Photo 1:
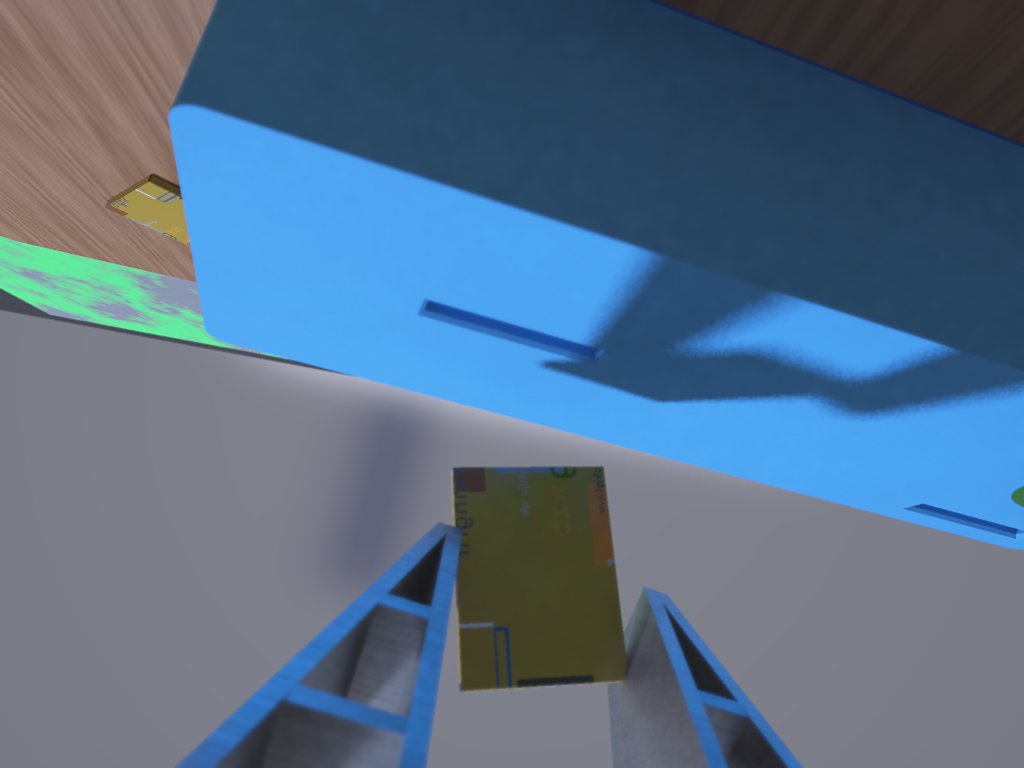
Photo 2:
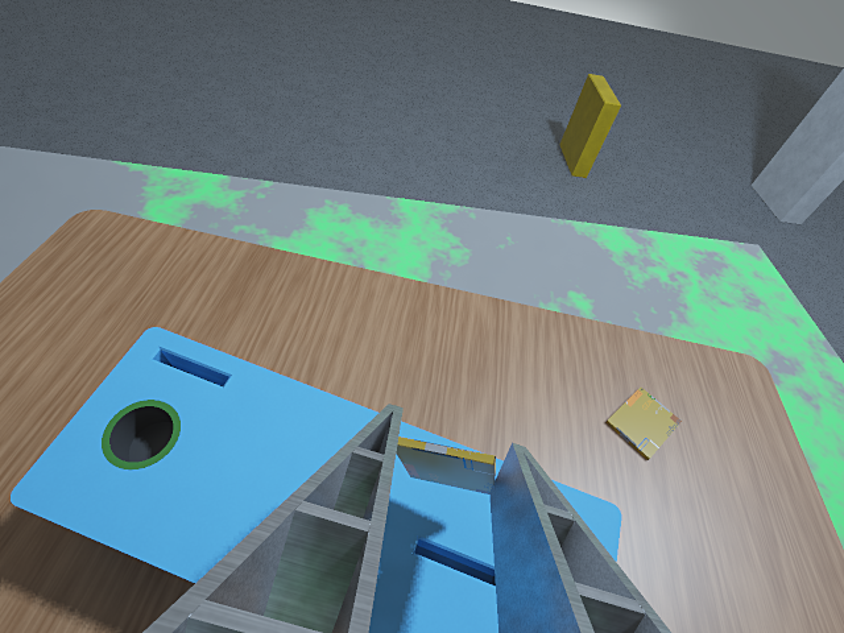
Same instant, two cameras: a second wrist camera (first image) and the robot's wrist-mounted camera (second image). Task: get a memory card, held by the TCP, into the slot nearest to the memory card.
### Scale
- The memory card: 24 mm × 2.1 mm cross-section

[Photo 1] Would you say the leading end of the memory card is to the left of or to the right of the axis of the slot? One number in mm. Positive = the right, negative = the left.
5.5
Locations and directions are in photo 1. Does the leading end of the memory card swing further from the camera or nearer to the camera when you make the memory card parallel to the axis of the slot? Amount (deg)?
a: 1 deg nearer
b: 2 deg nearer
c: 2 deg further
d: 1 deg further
b
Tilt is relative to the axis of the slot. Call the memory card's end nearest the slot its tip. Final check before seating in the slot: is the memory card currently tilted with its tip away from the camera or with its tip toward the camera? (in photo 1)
It is tilted with its tip 2° away from the camera.
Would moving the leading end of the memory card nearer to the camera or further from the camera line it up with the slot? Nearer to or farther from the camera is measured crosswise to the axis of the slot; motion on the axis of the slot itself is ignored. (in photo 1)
nearer
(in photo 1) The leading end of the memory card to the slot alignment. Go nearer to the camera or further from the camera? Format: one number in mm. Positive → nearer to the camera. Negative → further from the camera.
18.5
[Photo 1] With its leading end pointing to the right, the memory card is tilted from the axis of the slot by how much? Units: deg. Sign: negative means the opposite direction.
-13
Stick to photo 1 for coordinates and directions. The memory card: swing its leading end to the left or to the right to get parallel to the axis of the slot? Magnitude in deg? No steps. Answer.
right, 13 deg
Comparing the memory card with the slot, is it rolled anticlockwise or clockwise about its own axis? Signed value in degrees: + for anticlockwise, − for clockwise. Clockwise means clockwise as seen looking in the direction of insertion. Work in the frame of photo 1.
6
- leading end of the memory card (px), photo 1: (528, 468)
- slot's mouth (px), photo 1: (513, 333)
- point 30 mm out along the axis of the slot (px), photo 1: (475, 542)
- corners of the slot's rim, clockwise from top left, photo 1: (428, 302), (603, 352), (593, 362), (422, 314)
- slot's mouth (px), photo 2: (458, 562)
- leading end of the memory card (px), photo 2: (452, 482)
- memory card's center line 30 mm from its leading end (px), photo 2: (442, 452)
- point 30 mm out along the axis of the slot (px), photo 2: (481, 549)
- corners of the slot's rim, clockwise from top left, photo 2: (419, 538), (503, 572), (499, 587), (414, 552)
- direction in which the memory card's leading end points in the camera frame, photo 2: [0.11, 0.52, 0.85]
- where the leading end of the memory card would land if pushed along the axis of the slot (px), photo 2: (445, 493)
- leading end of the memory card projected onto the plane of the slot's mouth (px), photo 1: (541, 388)
